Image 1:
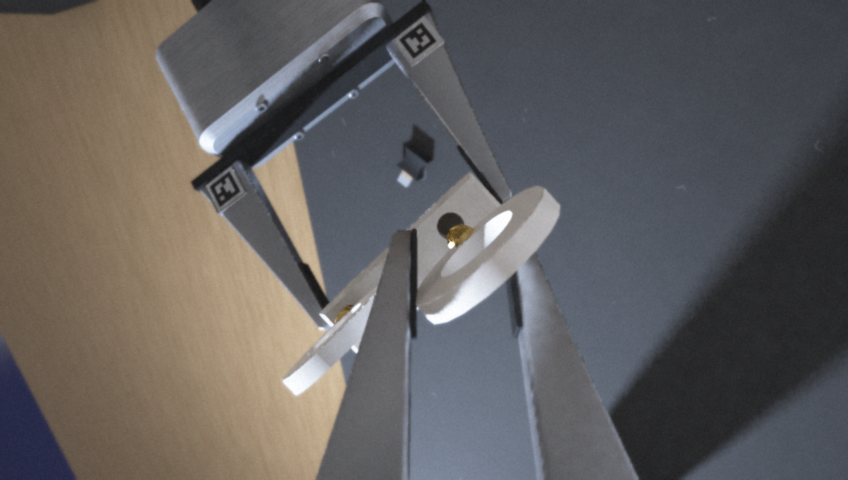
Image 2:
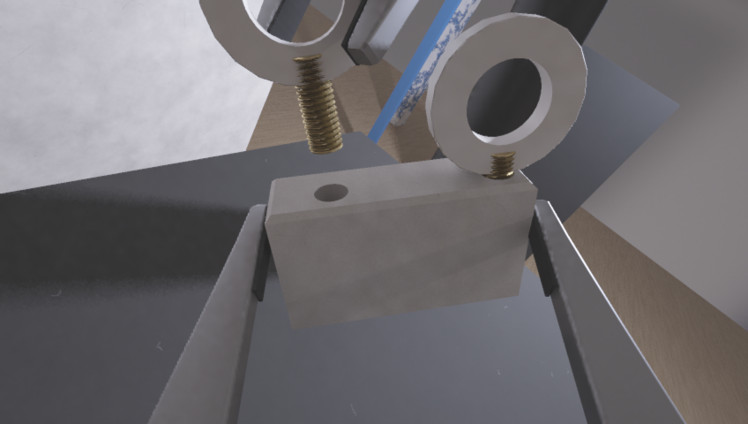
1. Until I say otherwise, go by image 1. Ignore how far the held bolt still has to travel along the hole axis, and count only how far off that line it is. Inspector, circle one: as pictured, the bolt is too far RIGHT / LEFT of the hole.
Right

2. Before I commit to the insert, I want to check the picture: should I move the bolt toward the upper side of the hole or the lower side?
Move it toward the upper side in the picture.

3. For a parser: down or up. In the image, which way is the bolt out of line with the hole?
down

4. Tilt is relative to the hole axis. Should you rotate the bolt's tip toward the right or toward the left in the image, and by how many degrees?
Toward the right, 5°

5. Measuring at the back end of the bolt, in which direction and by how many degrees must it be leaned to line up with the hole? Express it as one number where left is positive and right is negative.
+5°

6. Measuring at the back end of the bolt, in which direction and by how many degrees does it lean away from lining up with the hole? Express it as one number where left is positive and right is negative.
-5°
